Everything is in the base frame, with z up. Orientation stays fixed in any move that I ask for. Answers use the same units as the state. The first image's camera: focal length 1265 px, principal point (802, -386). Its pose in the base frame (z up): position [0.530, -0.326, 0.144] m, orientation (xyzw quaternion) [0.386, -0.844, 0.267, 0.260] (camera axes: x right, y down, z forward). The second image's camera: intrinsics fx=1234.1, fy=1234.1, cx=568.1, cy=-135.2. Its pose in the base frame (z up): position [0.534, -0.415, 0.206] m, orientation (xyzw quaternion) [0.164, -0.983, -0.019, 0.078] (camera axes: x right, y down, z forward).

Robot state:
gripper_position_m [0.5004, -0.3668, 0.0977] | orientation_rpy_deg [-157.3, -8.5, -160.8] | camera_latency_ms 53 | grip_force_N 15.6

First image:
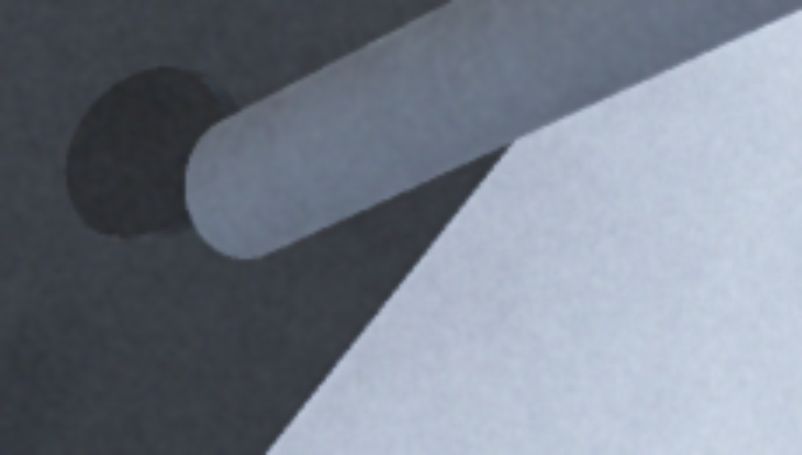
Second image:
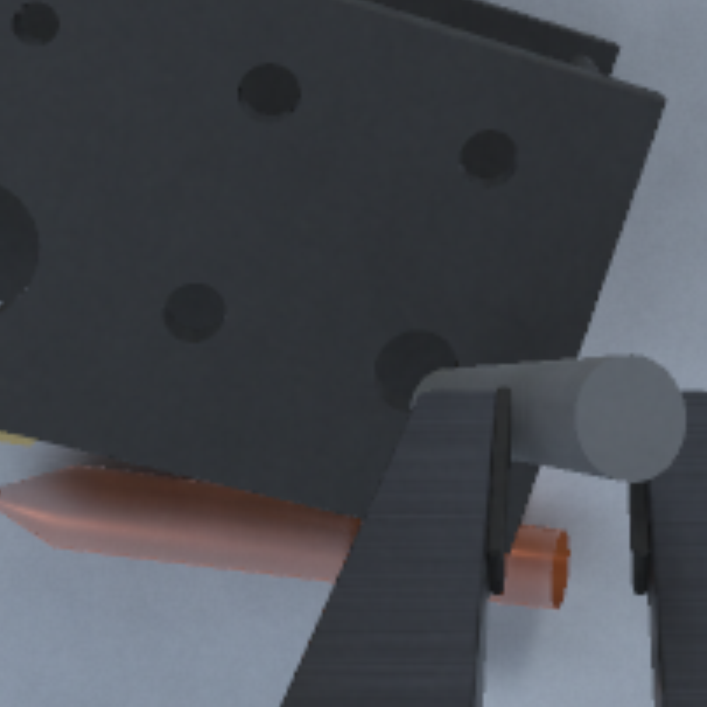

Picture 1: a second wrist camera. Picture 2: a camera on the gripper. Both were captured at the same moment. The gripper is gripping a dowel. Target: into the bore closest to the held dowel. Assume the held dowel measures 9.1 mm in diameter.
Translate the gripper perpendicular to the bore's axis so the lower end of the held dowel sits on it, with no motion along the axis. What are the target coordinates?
[0.5039, -0.3658, 0.0977]

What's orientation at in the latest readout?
[-157.3, -8.5, -160.8]

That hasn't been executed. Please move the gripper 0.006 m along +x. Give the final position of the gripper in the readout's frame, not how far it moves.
[0.5064, -0.3668, 0.0977]
